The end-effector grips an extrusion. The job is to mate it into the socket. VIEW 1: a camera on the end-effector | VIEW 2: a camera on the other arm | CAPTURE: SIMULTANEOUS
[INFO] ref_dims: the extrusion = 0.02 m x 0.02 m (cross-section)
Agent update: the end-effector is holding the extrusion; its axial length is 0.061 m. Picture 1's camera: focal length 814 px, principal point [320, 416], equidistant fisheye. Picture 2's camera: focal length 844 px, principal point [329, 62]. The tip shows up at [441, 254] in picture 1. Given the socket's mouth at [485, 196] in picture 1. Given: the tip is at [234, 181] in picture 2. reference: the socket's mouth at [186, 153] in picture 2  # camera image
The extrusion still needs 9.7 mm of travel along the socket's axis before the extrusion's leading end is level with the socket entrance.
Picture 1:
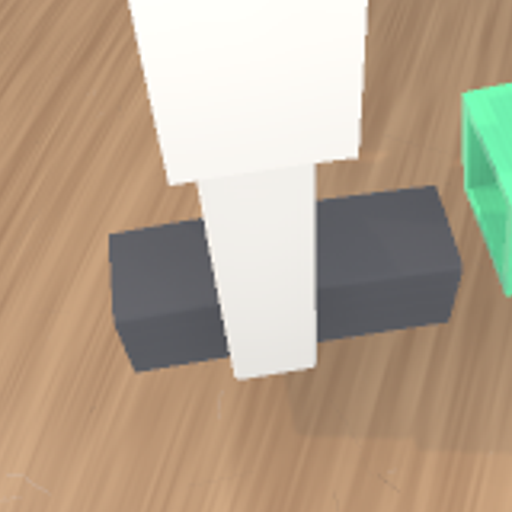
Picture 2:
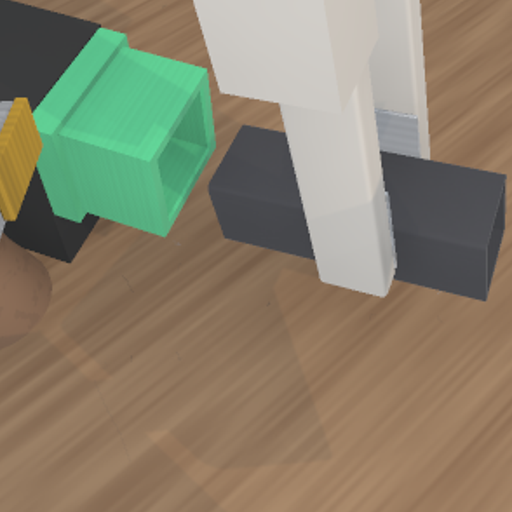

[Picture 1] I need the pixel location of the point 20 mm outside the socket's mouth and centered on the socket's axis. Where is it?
[380, 221]
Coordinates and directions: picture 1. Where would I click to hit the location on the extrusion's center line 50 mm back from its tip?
[181, 294]
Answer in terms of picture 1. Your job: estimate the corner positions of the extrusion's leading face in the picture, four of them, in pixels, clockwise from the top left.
[434, 181], [463, 267], [448, 325], [423, 244]
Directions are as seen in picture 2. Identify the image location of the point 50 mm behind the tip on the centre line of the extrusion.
[443, 226]
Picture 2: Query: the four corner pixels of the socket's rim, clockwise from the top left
[202, 88], [209, 148], [170, 217], [158, 159]
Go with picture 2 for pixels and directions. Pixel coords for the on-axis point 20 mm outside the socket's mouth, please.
[269, 177]
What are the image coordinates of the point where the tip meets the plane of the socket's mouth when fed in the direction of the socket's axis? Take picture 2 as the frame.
[197, 170]
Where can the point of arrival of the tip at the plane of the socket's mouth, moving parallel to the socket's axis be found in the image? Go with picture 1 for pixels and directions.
[489, 243]
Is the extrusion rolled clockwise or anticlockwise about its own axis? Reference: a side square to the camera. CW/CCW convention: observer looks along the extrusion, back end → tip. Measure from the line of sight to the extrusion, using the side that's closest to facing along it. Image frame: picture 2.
Clockwise
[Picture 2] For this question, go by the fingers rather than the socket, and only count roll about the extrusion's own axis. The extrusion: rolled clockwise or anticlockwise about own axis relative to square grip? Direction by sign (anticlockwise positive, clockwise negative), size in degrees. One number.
0
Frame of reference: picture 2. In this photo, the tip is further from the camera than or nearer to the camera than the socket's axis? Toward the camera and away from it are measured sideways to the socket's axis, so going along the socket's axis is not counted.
Further
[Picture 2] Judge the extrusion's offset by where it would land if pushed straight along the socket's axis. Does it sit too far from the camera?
Yes.
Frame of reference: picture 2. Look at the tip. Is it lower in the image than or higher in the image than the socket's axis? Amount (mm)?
Lower, 2.9 mm
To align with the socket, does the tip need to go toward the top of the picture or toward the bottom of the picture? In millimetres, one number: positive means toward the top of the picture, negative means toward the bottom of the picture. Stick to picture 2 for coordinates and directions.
2.9
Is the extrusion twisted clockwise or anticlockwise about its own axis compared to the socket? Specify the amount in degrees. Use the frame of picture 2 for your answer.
0°
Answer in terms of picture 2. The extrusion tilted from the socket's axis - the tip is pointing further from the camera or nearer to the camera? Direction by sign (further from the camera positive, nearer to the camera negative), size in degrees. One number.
8
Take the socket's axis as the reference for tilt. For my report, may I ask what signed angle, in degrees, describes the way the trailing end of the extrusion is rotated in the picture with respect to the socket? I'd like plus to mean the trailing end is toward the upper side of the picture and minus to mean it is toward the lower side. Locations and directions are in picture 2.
+4°
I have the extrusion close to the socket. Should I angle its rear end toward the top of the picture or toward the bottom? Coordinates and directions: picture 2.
Bottom
